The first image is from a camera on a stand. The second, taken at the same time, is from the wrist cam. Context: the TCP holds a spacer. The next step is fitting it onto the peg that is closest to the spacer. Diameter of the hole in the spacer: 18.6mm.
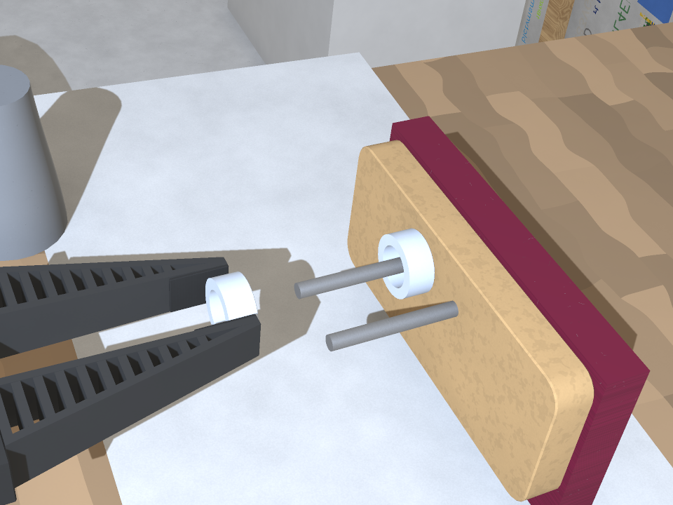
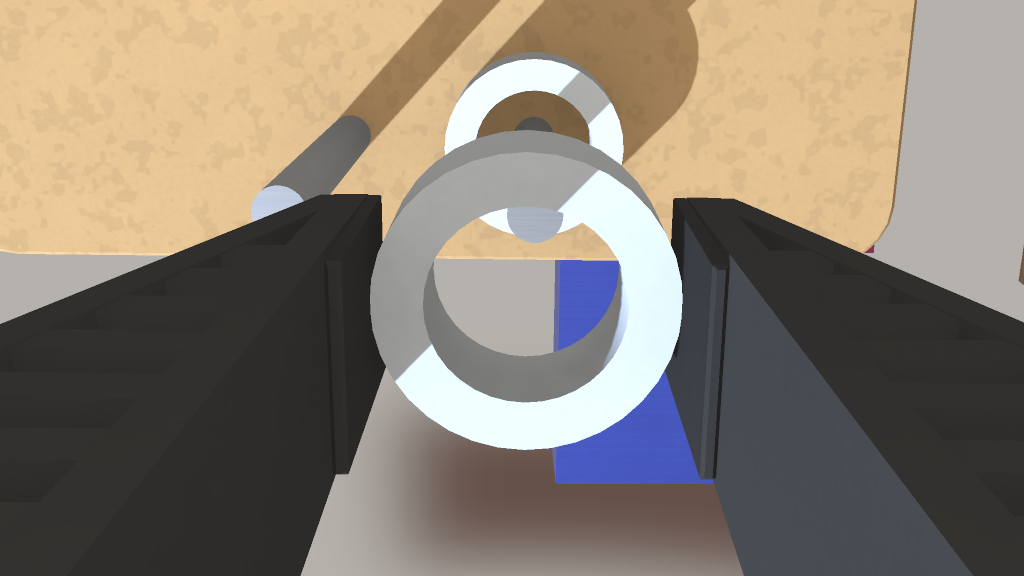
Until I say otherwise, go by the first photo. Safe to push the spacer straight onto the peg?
Yes. It's lined up and straight, so push it straight on.
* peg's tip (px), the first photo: (297, 291)
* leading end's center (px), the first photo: (246, 305)
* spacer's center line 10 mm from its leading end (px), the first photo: (222, 311)
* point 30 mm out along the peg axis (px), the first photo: (228, 308)
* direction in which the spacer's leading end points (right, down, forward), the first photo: [0.90, -0.21, 0.38]
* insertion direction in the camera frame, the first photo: [0.90, -0.22, 0.38]
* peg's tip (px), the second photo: (535, 215)
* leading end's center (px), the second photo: (526, 269)
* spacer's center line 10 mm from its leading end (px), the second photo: (525, 300)
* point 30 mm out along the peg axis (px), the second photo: (536, 290)
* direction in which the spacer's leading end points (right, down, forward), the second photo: [0.01, -0.30, 0.95]
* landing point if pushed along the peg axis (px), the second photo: (526, 216)
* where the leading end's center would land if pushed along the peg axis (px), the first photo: (298, 292)
